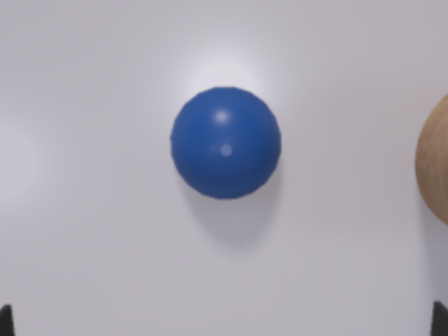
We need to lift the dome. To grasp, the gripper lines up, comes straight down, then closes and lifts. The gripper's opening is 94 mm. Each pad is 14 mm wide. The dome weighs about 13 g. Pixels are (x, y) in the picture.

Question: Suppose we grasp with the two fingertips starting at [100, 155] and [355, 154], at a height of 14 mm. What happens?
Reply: It slips out of the fingers as they lift.
